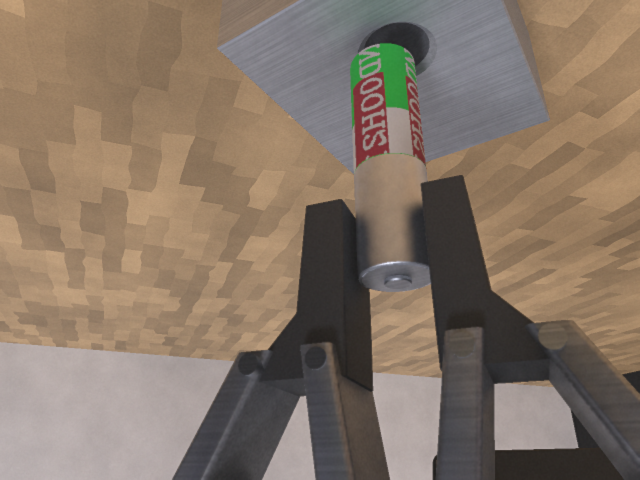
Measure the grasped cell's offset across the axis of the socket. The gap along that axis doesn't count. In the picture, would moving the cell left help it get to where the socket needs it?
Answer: No
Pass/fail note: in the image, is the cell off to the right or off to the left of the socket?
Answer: Off to the left
